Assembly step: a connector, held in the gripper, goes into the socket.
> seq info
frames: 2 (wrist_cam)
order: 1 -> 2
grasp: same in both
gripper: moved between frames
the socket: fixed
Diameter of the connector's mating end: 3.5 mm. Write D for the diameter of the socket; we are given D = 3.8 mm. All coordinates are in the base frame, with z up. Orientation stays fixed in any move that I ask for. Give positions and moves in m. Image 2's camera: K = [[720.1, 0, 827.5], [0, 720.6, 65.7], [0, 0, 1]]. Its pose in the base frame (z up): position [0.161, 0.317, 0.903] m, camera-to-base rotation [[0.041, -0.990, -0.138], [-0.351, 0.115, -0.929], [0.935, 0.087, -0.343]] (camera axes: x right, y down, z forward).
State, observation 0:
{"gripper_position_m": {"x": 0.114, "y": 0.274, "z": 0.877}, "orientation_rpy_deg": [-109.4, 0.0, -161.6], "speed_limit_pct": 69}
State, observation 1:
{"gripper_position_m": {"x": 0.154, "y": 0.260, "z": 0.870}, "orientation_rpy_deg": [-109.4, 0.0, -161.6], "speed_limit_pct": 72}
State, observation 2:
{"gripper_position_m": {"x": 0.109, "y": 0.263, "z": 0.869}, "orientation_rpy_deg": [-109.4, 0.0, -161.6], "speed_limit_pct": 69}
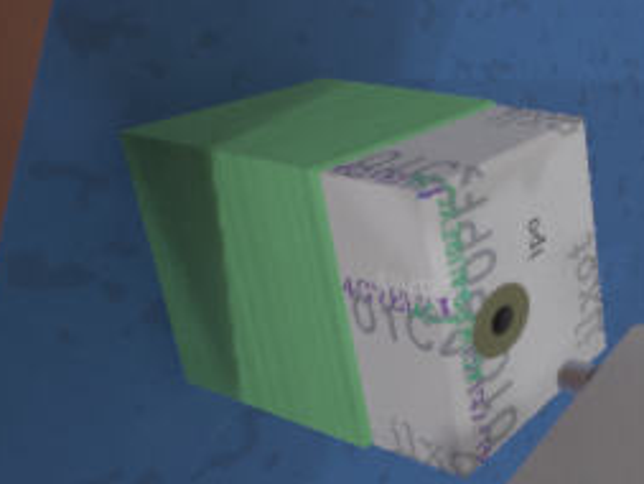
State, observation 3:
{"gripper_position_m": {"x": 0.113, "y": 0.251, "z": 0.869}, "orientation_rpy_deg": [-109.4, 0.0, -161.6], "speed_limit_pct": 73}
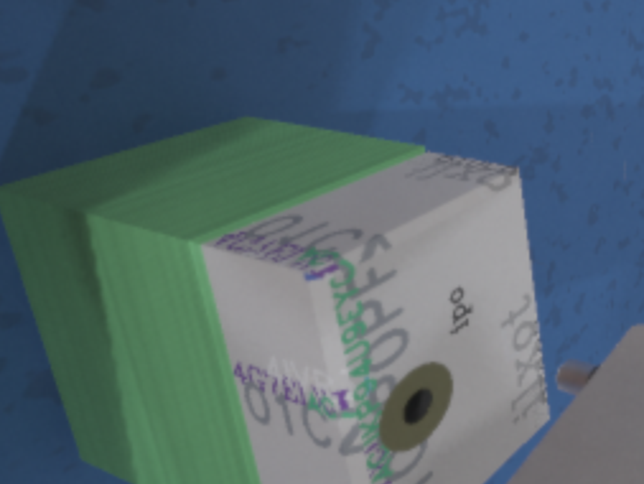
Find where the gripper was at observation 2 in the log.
{"x": 0.109, "y": 0.263, "z": 0.869}
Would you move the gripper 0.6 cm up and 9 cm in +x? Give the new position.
{"x": 0.203, "y": 0.251, "z": 0.875}
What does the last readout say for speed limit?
73%
